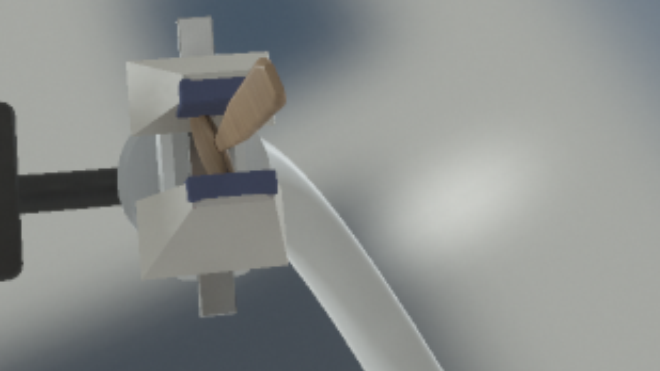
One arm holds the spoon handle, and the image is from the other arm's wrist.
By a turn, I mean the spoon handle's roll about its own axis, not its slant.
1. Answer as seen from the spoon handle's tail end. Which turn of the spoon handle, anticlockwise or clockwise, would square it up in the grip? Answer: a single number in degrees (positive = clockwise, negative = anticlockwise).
-18

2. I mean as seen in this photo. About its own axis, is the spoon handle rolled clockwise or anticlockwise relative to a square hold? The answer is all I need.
anticlockwise
